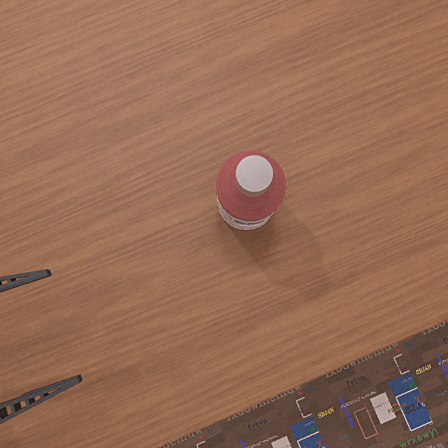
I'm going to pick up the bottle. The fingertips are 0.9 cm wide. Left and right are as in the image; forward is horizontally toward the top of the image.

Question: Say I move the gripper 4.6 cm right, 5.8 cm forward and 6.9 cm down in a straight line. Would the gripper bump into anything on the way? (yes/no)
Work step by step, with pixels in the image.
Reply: Path of the gripper's tip: (64, 324) to (143, 250)
Height above the table: 15.4 cm to 8.6 cm
Nothing is in the way.
Answer: no
